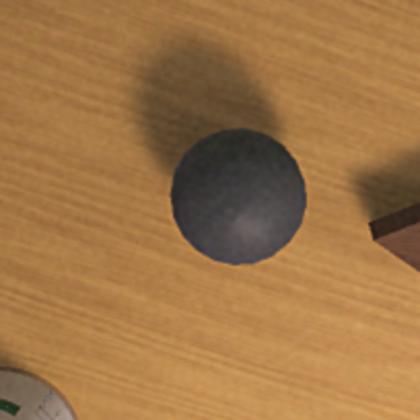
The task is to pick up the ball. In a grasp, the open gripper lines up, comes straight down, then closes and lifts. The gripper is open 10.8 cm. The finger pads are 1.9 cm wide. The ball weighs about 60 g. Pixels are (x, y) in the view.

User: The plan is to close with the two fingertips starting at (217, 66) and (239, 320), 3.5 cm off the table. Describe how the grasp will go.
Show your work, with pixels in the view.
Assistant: Way in: clear.
The fingers overlap it by 2.2 cm from their tips.
Width at the pads: 5.4 cm
Once gripped, the pads press on it about 10° from head-on.
Weight: about 60 g
Center of mass: (239, 197), 0.4 cm horizontally from the middle of where it's gripped
The pads can hold that.
Answer: It's held firmly, and lifts cleanly.
